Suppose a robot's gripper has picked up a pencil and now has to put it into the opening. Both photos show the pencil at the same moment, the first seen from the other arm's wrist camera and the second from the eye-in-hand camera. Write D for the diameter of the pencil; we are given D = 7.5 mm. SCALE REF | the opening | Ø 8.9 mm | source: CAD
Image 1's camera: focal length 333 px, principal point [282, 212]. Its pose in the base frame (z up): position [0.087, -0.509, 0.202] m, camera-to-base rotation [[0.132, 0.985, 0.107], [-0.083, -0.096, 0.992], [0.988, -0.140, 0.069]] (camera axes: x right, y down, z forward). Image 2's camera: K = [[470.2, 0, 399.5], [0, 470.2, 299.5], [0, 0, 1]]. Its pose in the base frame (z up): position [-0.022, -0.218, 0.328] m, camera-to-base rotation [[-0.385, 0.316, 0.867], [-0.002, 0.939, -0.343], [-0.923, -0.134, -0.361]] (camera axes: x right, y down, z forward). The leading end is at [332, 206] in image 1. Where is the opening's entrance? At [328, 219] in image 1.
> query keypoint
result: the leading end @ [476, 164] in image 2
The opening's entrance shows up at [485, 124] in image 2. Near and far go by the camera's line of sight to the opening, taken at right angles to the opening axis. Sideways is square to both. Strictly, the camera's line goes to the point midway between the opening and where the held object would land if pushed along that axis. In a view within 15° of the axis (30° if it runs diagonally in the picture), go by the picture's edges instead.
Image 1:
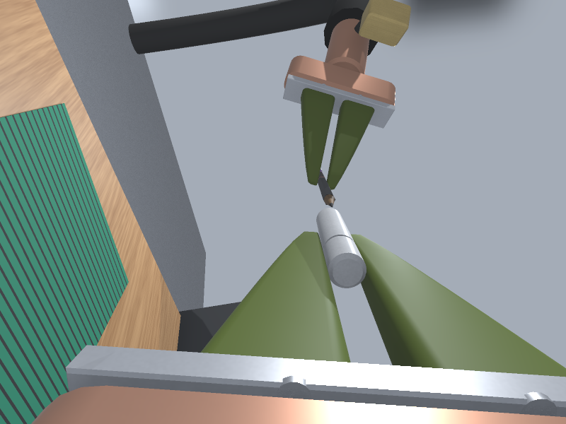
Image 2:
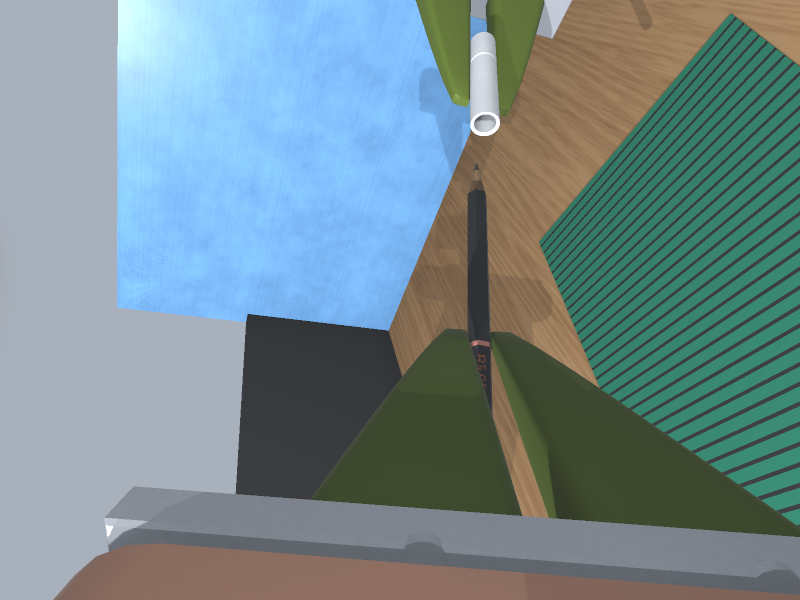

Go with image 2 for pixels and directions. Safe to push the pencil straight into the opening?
No. Move the pencil 3.7 mm right and 2.1 mm farther from the camera. Then guide it straight in.
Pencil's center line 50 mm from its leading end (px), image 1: [324, 188]
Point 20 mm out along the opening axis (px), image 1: [325, 209]
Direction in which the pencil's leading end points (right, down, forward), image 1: [-0.04, 0.27, -0.96]
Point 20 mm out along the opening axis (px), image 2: [486, 158]
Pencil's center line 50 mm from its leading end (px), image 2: [478, 270]
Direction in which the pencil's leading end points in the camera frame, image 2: [0.08, -0.85, 0.52]
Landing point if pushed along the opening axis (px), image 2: [475, 120]
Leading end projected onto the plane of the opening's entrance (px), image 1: [337, 219]

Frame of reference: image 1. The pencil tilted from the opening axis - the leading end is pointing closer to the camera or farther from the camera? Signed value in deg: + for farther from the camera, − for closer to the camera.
0.5

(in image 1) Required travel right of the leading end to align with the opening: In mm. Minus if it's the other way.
-4.0

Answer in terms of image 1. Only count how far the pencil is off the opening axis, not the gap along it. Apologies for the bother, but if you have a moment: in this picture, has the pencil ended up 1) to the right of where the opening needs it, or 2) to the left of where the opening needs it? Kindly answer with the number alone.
1
